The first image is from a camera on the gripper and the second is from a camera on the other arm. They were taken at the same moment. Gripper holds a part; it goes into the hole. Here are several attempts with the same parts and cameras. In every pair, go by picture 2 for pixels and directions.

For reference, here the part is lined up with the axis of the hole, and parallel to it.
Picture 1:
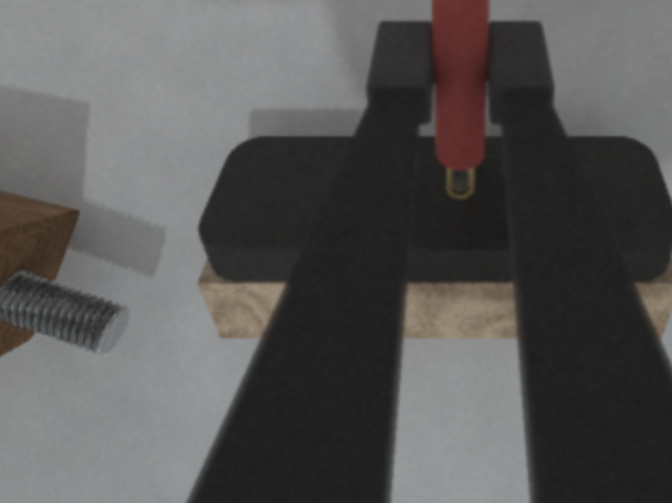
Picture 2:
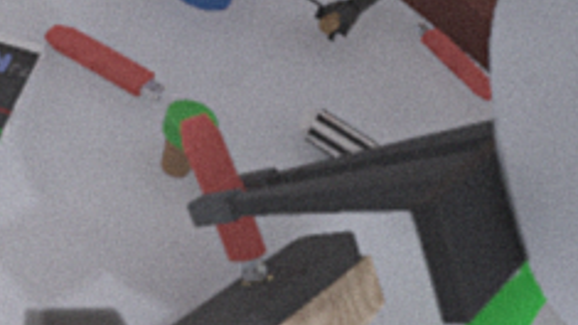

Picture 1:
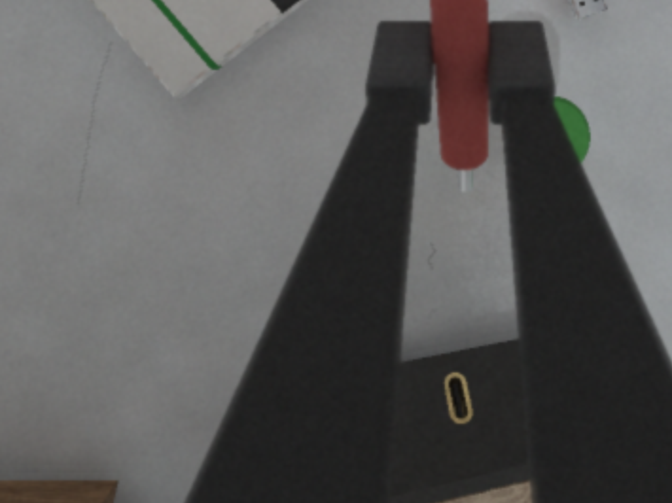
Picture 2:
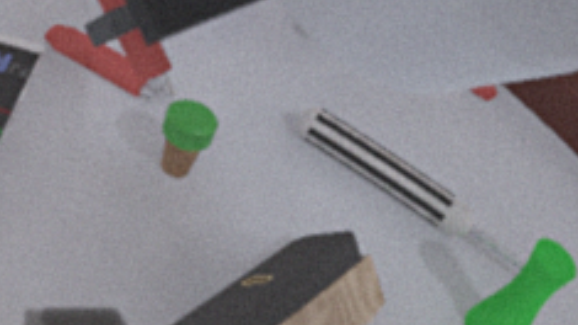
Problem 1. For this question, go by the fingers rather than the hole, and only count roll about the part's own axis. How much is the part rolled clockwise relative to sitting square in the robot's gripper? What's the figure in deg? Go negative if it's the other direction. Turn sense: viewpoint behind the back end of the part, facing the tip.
-3
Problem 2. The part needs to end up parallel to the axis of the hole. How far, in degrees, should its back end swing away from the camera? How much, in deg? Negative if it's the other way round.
1
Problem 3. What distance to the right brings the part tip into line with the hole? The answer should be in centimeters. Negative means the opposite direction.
0.4
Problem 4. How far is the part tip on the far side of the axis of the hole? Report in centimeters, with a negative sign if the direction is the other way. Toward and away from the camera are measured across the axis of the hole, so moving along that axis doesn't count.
1.0
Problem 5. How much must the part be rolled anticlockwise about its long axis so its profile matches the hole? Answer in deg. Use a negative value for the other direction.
9
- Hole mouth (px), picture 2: (257, 280)
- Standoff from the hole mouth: 5.5 cm
